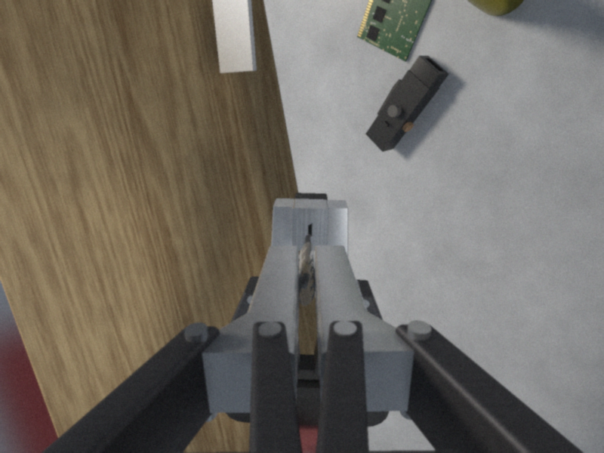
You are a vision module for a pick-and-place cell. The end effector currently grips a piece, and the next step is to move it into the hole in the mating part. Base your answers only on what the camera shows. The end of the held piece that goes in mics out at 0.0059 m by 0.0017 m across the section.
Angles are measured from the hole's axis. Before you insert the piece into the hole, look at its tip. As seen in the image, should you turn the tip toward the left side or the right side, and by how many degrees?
The right side, 2 degrees
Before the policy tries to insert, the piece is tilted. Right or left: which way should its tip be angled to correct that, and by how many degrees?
Right, 2 degrees
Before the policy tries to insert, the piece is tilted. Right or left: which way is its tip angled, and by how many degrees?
Left, 2 degrees
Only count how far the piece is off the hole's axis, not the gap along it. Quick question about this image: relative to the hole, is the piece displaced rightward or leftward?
It's displaced leftward.
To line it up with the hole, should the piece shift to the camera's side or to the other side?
the other side
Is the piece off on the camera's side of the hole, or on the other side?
the camera's side
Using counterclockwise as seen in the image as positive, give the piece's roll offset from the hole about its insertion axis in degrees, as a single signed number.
-13
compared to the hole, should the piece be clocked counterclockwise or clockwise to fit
counterclockwise
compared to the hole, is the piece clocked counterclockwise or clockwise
clockwise
